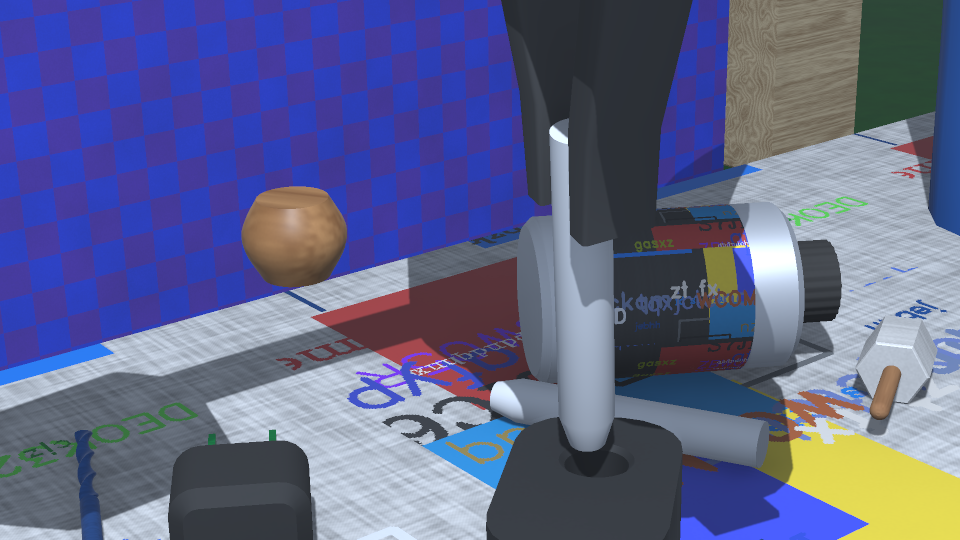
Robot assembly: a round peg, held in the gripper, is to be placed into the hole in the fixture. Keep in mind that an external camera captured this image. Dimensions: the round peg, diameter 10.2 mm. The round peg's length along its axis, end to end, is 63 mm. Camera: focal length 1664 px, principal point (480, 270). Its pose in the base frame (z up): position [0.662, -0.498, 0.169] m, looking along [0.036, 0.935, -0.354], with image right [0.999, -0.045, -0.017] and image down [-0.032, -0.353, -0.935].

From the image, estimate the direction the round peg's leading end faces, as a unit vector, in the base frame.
[0.04, 0.18, -0.98]

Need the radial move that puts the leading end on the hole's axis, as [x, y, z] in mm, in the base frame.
[1.2, -4.3, 0.0]

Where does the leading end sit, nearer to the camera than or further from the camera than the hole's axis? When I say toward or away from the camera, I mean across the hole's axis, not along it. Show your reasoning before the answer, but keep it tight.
Leading end at (587, 440), hole at (596, 459)
Gap along the axis ≈ 1.8 mm
Pushed straight in, it lands at (587, 449)
Its miss has a component of 10.3 px further from the camera
Scale that way ≈ 2.5 px/mm
Offset = 10.3 / 2.5 = 4.1 mm
So: Further

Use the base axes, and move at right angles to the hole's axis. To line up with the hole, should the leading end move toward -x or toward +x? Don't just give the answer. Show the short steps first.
Move to the right ≈ 1.7 mm, along [0.99, -0.11, 0.00]
Move further from the camera ≈ -4.1 mm, along [0.11, 0.99, 0.00]
x: 1.7 × 0.99 + -4.1 × 0.11 = 1.2 mm
So: +x

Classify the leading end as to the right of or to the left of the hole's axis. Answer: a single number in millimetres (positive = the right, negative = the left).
-1.7

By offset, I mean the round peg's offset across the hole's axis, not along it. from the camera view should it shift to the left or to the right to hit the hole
to the right

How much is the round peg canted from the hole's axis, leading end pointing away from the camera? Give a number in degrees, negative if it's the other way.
11

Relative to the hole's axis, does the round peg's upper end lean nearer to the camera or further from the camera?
Nearer

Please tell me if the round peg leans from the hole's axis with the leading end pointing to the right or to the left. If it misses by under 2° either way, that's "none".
none

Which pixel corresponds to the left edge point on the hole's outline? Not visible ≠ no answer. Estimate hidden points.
(564, 459)

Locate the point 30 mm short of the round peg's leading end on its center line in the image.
(584, 302)

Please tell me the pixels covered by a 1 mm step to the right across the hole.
5.5

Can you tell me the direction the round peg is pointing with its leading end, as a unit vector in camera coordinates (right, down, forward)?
[0.05, 0.85, 0.52]

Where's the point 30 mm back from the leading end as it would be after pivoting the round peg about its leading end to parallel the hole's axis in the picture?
(588, 288)
